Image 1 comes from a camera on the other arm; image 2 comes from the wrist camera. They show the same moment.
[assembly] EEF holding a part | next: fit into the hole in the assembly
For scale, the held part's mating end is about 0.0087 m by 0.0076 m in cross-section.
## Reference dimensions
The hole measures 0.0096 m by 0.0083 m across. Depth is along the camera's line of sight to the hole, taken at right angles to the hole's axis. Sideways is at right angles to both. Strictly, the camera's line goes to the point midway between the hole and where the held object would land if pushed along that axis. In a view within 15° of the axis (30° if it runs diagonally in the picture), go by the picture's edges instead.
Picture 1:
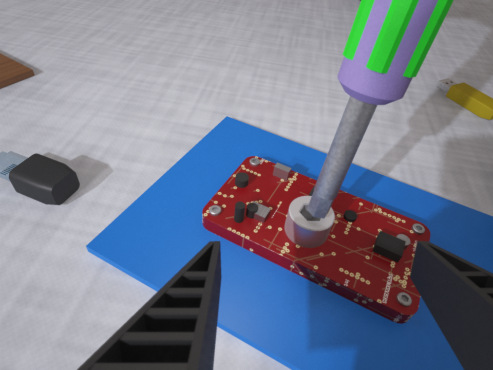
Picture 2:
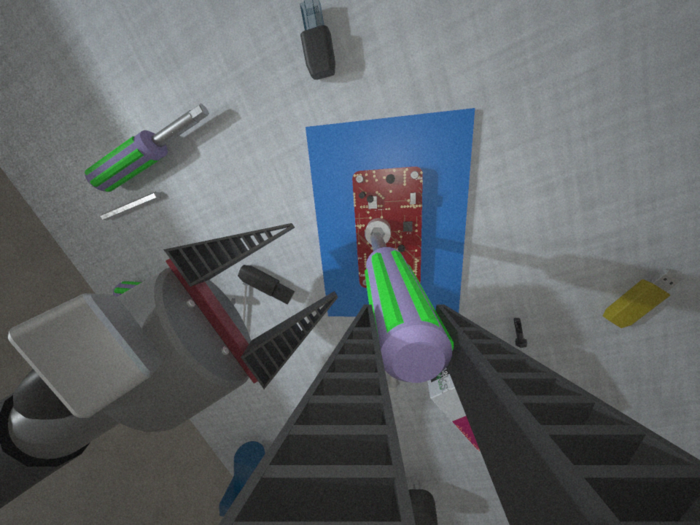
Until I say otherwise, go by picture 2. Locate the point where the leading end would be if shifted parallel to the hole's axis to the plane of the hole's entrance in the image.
[376, 236]

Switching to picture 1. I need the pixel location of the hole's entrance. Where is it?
[312, 211]

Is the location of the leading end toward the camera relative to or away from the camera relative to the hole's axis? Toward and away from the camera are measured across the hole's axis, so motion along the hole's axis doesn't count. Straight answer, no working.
Toward

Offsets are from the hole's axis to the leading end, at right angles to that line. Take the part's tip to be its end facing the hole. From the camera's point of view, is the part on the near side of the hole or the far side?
The near side.

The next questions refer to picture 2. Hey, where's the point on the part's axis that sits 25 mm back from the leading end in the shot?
[379, 248]

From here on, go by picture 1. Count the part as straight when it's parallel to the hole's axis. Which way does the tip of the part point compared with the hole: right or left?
Left

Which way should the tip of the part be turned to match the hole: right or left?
Right

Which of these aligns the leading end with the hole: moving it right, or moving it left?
Left

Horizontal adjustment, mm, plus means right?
-1.8 mm

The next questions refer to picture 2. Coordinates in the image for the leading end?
[376, 237]

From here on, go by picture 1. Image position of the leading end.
[317, 212]

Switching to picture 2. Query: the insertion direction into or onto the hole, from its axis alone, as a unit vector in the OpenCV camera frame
[0.15, -0.35, 0.93]

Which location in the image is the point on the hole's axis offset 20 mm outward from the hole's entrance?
[375, 241]

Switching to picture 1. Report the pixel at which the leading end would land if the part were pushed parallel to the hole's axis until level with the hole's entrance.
[315, 215]

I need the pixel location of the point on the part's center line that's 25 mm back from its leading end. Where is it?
[339, 159]

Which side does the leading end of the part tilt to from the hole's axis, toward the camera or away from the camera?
Toward

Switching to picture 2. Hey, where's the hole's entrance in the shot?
[377, 234]

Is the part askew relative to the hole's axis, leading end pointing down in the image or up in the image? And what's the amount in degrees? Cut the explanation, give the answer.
Up, 1 degree

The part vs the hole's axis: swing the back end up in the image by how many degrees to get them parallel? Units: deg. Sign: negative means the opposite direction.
1
